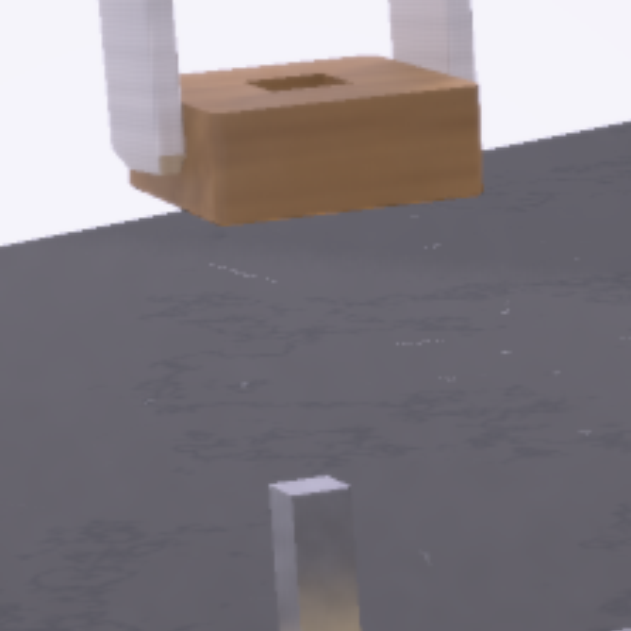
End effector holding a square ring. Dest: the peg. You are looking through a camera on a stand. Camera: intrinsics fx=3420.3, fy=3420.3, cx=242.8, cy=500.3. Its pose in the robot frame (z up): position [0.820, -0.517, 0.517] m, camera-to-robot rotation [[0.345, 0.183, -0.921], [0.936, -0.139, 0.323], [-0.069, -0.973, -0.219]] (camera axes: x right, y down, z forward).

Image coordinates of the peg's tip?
(309, 485)
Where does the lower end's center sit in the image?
(302, 190)
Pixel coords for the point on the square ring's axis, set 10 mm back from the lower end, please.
(297, 90)
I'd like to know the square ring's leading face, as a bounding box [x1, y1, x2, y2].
[125, 157, 488, 227]
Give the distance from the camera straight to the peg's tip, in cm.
34.5 cm
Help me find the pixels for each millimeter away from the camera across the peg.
2.1
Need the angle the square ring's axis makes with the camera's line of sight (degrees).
80°
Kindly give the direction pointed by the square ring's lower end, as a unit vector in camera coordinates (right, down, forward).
[0.05, 0.96, 0.26]
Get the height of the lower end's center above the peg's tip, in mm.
29.8 mm
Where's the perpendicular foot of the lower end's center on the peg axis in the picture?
(290, 192)
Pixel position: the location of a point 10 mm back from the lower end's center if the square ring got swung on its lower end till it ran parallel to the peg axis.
(296, 89)
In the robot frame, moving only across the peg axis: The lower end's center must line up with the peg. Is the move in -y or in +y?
-y
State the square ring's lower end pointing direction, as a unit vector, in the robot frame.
[-0.04, 0.00, -1.00]
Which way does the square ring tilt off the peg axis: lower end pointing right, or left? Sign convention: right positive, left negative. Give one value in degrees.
-1
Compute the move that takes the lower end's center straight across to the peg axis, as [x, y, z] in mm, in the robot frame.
[0.1, -1.3, 0.0]
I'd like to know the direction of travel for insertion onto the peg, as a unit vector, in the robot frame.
[0.00, 0.00, -1.00]
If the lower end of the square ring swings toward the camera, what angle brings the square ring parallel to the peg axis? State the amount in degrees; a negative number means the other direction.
2
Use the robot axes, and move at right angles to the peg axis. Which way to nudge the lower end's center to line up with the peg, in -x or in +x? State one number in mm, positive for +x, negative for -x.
0.1
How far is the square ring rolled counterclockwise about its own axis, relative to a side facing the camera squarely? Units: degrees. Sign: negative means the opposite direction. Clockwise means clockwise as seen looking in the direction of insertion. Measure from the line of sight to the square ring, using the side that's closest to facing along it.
21
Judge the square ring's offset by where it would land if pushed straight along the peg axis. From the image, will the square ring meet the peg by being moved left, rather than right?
Yes
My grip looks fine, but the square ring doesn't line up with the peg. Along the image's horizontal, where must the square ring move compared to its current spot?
To the left of it.
